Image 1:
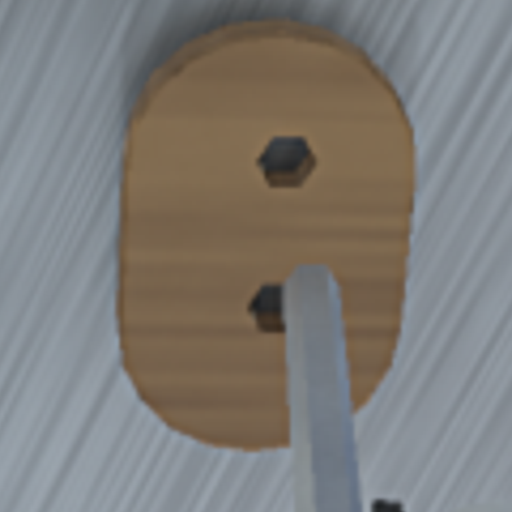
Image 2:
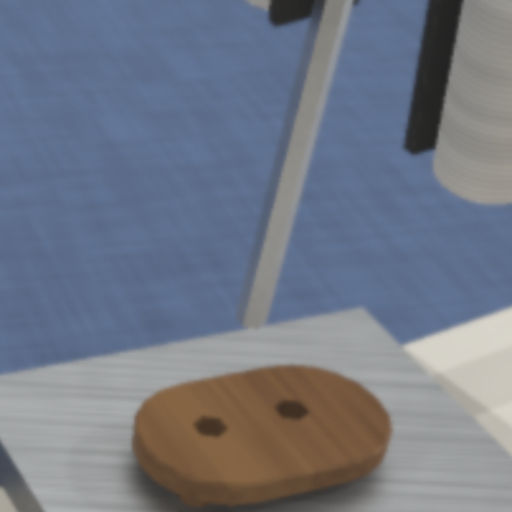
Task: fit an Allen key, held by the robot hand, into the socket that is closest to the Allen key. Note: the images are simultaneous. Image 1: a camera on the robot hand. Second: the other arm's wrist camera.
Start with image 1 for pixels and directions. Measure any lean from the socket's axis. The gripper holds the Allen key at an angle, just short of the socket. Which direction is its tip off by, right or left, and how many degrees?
Right, 5 degrees

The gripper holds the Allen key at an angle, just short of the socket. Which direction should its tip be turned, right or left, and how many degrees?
Left, 5 degrees

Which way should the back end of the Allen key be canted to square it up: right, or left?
It should be canted right.

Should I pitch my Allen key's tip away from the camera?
No.

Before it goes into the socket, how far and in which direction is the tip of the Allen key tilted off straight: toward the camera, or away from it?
2° away from the camera

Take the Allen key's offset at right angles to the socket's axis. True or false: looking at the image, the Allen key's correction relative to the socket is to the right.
True

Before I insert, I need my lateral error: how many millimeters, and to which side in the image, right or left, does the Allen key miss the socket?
1 mm, left

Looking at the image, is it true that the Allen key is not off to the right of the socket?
Yes

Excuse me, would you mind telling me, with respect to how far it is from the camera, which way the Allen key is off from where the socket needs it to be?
Too far from the camera

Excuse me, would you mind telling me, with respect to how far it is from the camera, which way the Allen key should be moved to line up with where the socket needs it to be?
Nearer the camera

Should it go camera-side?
Yes.
